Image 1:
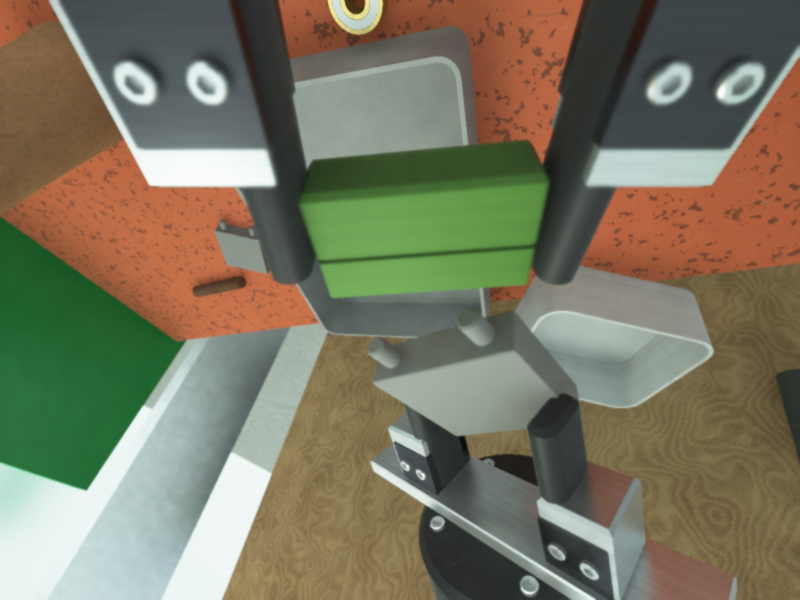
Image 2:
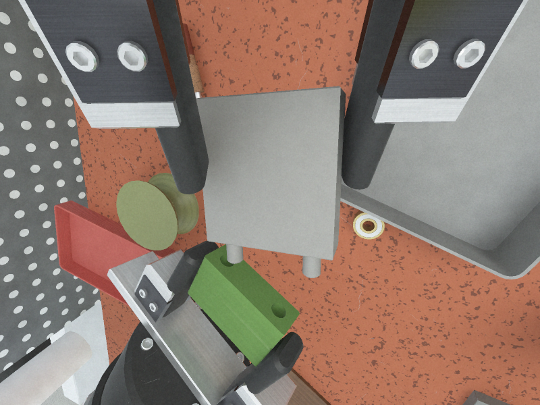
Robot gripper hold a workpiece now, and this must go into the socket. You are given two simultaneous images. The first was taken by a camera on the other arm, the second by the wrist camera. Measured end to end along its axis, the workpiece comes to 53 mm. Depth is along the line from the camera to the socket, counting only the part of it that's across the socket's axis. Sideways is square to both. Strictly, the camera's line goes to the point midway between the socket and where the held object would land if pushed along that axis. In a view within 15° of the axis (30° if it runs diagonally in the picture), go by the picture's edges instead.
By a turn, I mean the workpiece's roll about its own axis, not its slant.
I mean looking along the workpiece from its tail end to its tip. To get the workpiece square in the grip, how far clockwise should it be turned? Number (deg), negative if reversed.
-24
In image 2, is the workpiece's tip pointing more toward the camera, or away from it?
away
